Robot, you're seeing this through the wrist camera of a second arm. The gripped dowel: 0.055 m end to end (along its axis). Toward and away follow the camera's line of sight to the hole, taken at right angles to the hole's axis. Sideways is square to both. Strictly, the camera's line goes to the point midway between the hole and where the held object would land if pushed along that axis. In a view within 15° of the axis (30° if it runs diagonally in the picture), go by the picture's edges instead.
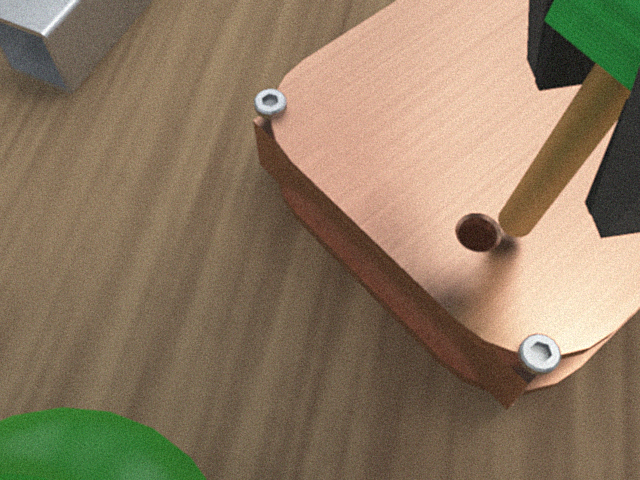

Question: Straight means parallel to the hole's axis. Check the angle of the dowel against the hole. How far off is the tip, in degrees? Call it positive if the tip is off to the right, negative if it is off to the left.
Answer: -6°
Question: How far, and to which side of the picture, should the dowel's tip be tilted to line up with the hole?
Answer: 6° to the right
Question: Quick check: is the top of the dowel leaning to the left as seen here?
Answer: No.
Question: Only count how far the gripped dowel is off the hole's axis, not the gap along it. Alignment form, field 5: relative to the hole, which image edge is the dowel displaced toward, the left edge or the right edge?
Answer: Right edge
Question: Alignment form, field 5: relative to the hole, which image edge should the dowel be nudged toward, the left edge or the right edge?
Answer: Left edge
